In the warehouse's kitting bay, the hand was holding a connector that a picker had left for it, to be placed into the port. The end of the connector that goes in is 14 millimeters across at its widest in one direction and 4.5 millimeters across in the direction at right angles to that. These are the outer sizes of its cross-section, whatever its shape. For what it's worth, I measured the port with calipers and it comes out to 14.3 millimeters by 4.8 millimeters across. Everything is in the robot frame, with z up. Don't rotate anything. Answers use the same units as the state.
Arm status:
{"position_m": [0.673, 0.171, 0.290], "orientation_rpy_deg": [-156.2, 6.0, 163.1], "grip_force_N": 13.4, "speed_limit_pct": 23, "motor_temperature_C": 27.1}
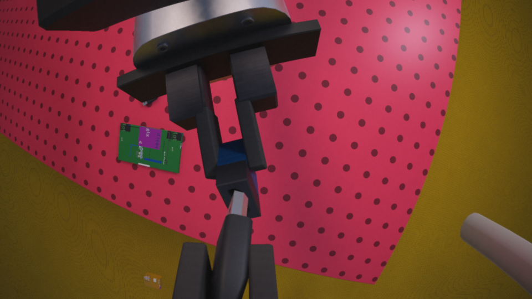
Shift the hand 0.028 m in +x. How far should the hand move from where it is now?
[0.028, 0.000, 0.000]
